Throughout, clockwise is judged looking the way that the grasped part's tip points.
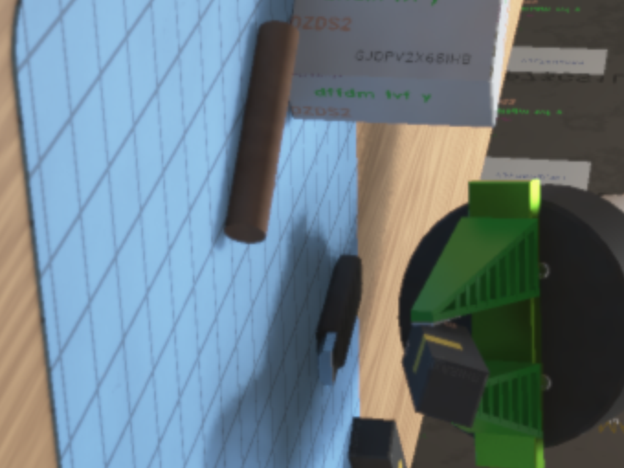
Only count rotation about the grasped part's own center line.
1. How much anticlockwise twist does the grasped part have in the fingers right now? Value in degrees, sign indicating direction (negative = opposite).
19

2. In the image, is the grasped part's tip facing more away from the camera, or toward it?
Toward
